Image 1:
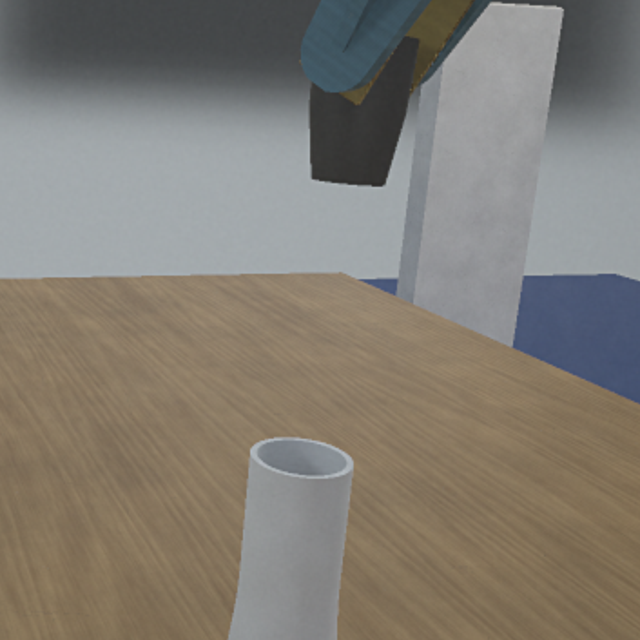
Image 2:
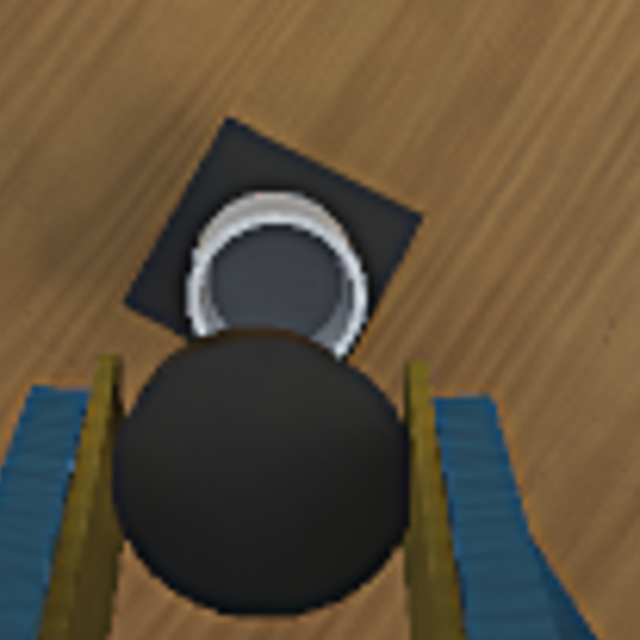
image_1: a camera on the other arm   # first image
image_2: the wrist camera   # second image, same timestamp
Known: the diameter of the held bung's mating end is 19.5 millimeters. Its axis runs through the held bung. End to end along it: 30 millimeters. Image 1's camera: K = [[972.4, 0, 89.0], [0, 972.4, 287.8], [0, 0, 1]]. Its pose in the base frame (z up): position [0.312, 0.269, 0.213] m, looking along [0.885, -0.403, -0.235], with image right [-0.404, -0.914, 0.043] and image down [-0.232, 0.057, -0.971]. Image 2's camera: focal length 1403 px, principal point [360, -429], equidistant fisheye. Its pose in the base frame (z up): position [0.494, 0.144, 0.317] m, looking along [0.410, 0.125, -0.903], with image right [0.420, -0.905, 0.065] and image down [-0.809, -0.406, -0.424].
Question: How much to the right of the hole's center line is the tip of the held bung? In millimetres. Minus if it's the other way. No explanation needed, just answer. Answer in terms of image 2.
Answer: -3.0

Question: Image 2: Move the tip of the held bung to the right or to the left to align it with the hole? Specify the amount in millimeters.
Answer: Right, 3.0 mm

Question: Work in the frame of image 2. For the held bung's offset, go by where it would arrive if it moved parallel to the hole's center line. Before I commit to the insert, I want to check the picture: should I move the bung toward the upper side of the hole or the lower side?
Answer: Move it toward the upper side in the picture.

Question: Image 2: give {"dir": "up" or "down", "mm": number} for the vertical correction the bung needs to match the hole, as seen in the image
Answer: {"dir": "up", "mm": 5.7}

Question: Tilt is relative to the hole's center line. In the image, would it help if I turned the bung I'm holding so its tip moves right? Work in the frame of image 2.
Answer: Yes

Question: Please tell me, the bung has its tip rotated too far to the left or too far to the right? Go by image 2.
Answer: Too far to the left.
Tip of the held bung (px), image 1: [347, 181]
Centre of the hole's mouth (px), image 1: [301, 457]
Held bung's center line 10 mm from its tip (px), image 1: [353, 133]
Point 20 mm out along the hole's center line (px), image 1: [309, 374]
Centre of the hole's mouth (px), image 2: [277, 297]
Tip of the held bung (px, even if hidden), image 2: [248, 414]
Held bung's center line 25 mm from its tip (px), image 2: [261, 469]
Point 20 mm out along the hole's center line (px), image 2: [278, 310]
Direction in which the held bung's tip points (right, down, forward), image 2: [-0.11, 0.42, 0.90]
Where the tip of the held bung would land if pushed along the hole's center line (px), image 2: [254, 338]
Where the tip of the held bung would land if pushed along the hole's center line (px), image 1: [317, 468]
